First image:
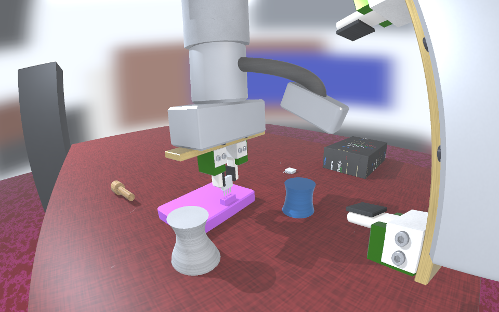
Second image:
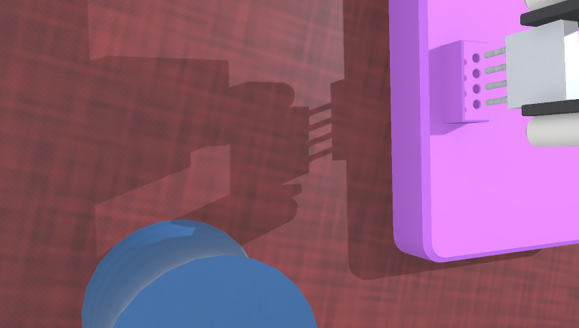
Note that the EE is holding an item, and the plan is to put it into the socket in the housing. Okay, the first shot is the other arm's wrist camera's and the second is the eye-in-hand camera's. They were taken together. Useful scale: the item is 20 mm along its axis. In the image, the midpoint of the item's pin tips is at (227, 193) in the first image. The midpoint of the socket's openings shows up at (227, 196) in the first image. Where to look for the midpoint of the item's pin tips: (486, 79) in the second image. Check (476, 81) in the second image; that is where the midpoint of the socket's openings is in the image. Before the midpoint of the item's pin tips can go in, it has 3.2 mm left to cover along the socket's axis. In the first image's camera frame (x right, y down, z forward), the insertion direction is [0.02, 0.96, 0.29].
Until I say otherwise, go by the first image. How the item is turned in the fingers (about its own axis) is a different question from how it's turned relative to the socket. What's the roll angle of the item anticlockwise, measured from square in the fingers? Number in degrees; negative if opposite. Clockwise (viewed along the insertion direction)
0.0
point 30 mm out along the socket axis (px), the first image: (226, 171)
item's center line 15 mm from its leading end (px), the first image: (226, 181)
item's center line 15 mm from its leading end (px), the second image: (546, 66)
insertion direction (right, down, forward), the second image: [-0.39, -0.02, 0.92]
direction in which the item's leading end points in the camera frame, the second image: [-0.40, 0.01, 0.91]
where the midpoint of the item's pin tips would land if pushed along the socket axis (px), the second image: (476, 80)
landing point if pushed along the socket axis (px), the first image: (227, 196)

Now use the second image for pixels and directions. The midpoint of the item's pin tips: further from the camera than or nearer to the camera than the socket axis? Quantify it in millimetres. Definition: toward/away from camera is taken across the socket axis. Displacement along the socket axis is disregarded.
0.1 mm nearer

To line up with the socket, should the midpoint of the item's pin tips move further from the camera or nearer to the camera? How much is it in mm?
0.1 mm further
